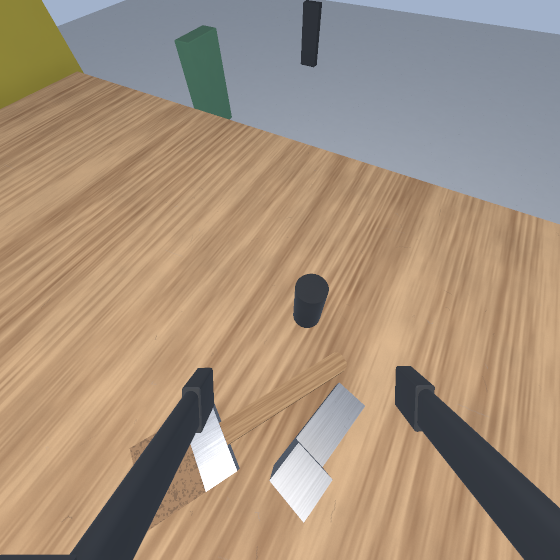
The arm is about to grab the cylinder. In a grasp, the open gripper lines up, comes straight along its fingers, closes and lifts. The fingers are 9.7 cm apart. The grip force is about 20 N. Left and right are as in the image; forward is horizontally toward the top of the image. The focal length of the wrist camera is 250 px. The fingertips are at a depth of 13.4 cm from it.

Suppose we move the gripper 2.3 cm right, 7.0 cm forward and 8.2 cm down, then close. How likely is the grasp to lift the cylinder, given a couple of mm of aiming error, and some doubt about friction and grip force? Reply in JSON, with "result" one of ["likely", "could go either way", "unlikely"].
{"result": "could go either way"}
